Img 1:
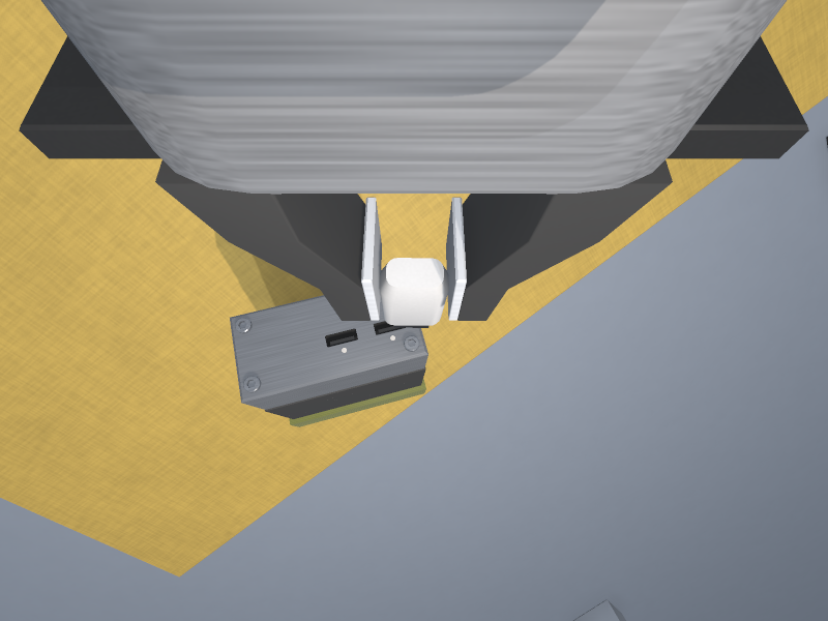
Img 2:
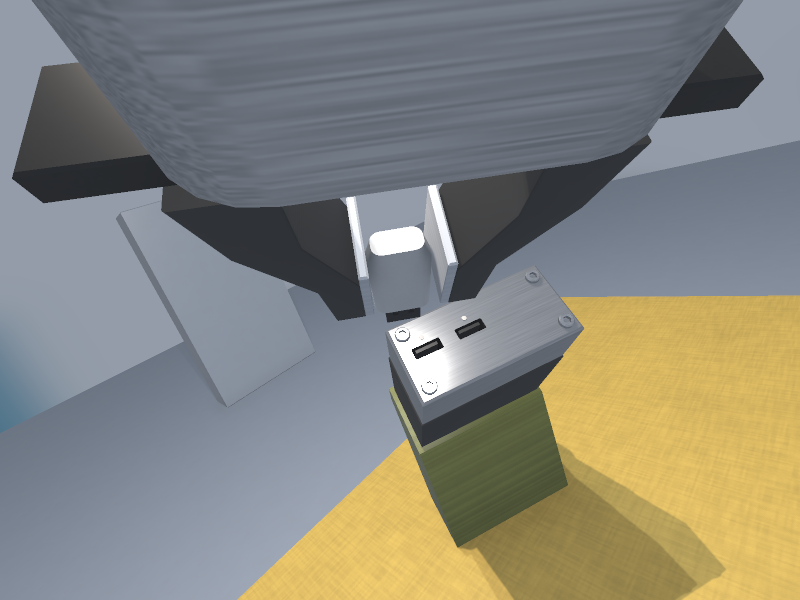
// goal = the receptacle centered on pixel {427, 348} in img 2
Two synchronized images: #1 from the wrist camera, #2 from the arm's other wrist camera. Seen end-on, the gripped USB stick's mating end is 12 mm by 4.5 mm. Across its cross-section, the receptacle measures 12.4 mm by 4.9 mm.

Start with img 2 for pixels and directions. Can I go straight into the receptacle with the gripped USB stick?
Not yet. Twist the gripped USB stick 15.1° counterclockwise, as seen from its back end. Move the gripped USB stick 9.0 mm right and 3.6 mm toward the camera. Then push it straight in.
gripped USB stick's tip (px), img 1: (411, 321)
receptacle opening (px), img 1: (389, 325)
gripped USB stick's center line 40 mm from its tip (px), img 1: (414, 276)
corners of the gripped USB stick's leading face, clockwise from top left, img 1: (394, 315), (428, 315), (428, 328), (393, 327)
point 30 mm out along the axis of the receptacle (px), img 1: (387, 300)
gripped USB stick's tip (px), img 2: (402, 314)
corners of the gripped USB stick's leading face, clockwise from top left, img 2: (385, 312), (418, 306), (420, 317), (387, 323)
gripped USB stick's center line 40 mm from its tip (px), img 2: (397, 245)
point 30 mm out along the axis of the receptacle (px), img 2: (428, 313)
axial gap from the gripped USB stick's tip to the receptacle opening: 22.8 mm
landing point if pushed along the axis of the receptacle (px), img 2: (405, 340)
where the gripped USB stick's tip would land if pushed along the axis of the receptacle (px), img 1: (410, 338)
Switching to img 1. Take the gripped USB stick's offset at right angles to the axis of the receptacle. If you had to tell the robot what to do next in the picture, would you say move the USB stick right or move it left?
I'd say move it left.
